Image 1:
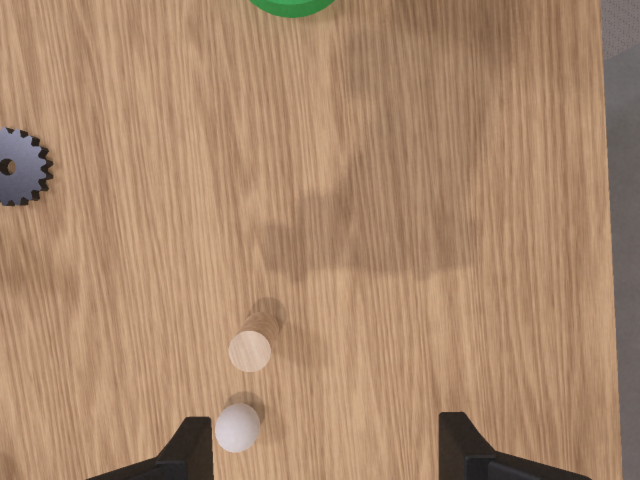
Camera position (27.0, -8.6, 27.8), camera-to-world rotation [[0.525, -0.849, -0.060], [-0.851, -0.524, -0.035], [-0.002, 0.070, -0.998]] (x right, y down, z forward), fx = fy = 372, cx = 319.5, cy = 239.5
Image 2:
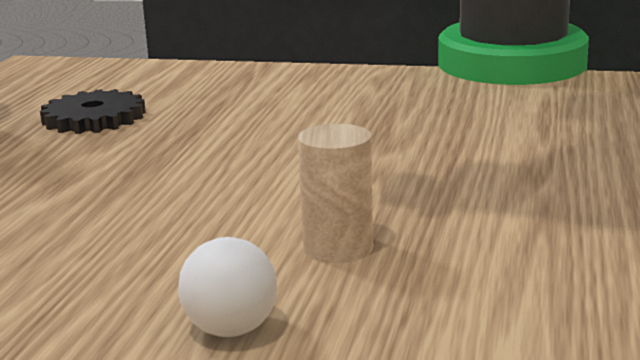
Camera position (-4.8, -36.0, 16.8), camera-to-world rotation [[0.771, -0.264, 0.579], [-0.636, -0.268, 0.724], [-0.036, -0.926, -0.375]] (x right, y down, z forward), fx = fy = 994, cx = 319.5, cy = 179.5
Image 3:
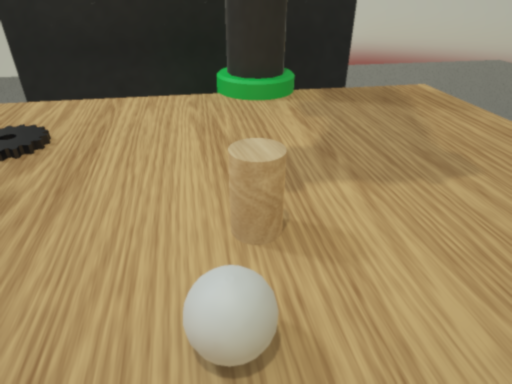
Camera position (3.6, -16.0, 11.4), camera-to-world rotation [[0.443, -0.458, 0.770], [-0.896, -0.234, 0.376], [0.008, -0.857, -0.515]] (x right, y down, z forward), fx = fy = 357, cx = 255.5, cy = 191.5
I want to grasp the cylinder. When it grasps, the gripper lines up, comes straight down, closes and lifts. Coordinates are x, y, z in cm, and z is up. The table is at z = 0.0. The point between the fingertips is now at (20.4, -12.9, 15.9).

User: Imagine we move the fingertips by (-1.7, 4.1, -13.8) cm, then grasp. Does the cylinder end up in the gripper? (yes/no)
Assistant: yes

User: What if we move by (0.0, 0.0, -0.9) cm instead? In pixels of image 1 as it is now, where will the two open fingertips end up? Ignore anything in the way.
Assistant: (219, 436) and (428, 433)

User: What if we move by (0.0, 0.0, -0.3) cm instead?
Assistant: (215, 448) and (435, 444)

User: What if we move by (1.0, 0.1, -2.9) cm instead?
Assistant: (243, 386) and (427, 383)

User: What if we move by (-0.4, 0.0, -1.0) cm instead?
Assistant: (215, 445) and (422, 441)

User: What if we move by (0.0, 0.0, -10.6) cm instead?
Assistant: (262, 343) and (384, 341)

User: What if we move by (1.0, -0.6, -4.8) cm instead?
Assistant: (265, 376) and (427, 373)
